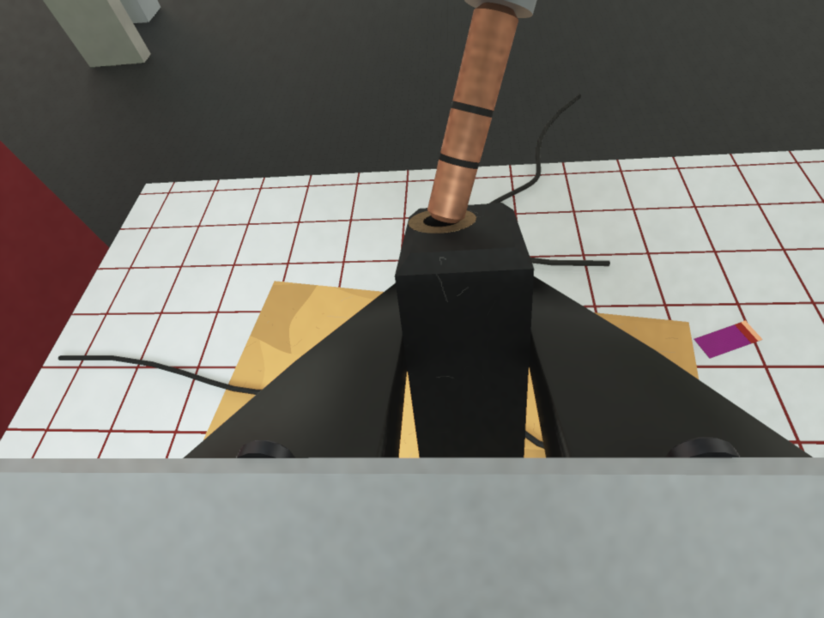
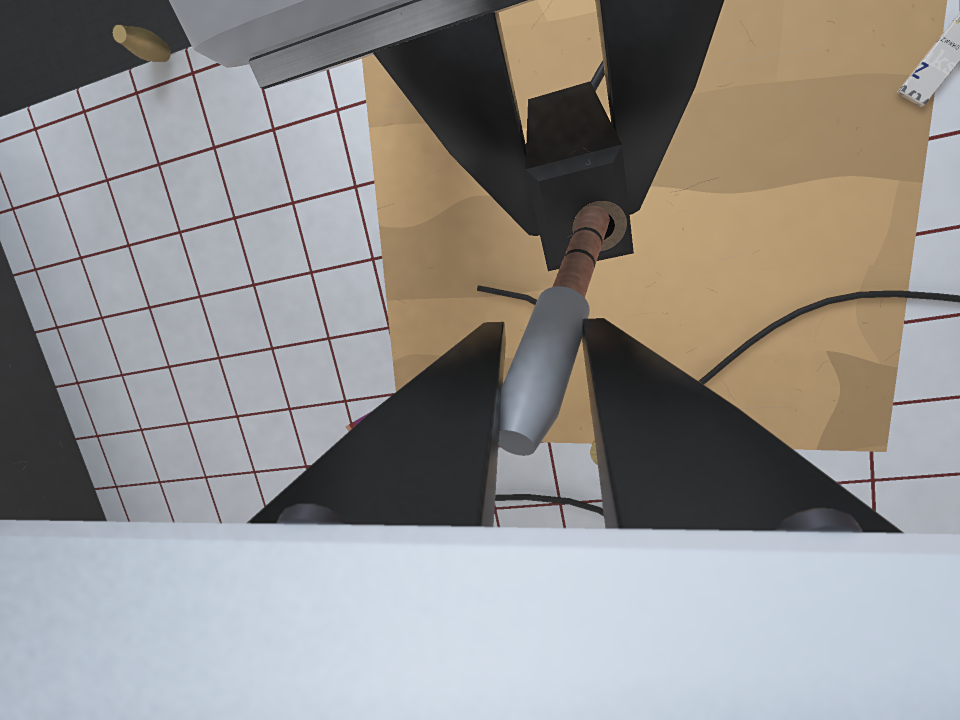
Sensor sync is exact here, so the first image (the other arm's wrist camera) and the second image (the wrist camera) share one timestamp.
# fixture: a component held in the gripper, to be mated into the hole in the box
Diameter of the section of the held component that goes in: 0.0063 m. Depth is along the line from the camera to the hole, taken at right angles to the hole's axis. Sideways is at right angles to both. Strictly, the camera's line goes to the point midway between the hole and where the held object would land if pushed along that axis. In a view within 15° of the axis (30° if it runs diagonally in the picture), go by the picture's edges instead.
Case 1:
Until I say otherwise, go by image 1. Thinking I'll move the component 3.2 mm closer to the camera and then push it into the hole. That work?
No. That move goes the wrong way. Swing the component's back end 18° left and 6° closer to the camera, pivoting on its tip. Shift the component 3.2 mm farther from the camera. Then push it straight in.
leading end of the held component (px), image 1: [444, 218]
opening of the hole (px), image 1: [441, 220]
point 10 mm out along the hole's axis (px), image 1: [438, 161]
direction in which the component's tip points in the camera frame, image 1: [-0.21, 0.88, 0.43]
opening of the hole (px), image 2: [599, 226]
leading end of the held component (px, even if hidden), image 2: [595, 216]
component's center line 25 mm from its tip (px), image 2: [569, 289]
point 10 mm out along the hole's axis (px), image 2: [604, 246]
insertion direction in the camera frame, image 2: [0.08, -0.61, 0.79]
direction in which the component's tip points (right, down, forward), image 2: [0.33, -0.72, 0.61]
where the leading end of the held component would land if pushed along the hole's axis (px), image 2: [594, 214]
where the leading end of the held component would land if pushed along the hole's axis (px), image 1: [445, 226]
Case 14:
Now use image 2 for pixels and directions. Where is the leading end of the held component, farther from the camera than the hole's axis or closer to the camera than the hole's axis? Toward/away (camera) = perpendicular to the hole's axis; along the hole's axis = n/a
closer
